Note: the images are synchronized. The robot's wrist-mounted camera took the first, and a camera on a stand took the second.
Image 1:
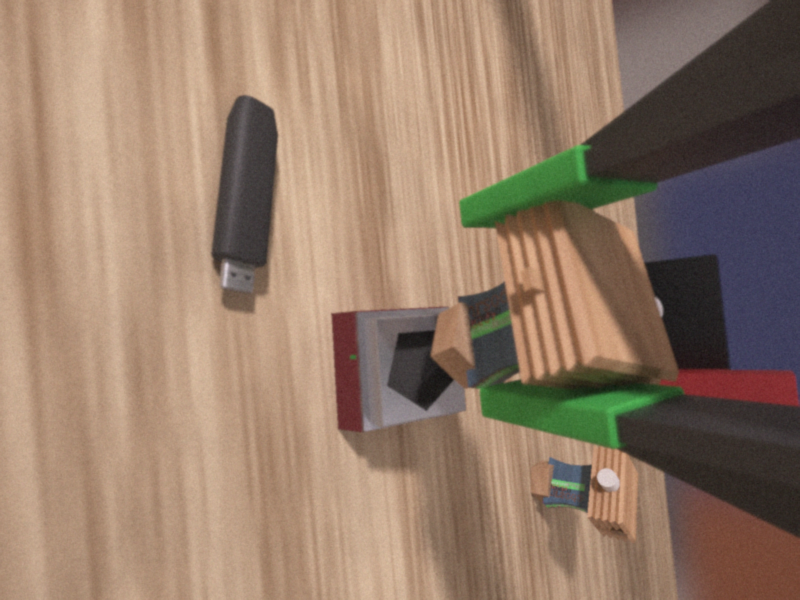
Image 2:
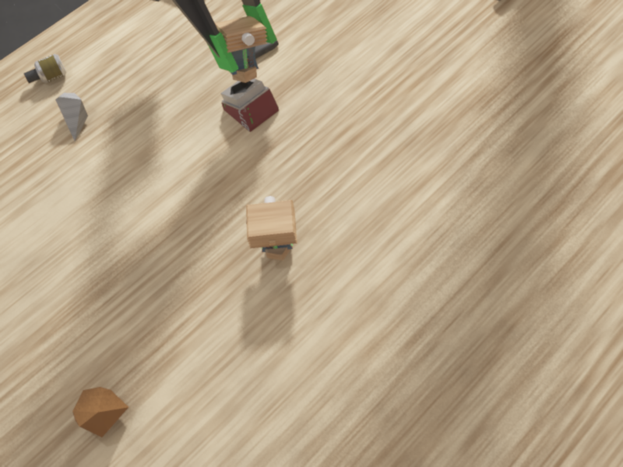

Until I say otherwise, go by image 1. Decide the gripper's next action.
Tilt the gripped fitting's back end 18 degrees toward the bottom of the picture and 6 degrees toward the viewer, pivoting on its tip. Turn it 12 degrees anticlockwise, as seen from its back end. Move the gripped fitting 5.5 mm toward the bottom of the picture and 5.6 mm toward the viewer. Then push it straight in.

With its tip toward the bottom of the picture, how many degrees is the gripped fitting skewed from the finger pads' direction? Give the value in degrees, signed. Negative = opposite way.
16

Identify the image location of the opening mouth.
(423, 366)

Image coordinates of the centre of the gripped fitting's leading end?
(458, 349)

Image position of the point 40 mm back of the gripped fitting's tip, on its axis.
(586, 296)

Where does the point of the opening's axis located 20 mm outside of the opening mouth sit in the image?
(465, 371)

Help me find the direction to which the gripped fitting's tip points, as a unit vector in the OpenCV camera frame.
[-0.57, 0.37, 0.73]

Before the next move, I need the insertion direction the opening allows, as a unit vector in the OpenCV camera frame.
[-0.48, 0.09, 0.87]

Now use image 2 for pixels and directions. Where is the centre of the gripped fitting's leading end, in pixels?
(244, 77)

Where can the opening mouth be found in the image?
(240, 87)

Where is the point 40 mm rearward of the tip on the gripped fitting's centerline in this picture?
(240, 32)

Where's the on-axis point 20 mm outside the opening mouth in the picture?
(231, 67)

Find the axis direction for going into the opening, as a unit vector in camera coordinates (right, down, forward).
[0.35, 0.72, 0.60]

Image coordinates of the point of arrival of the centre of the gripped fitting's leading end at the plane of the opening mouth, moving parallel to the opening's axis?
(248, 85)

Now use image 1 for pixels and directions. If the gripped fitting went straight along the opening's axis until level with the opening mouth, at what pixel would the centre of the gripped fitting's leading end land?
(441, 348)

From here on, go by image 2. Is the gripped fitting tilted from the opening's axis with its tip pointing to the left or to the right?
Left

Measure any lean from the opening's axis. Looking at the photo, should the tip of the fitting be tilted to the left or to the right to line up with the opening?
To the right.
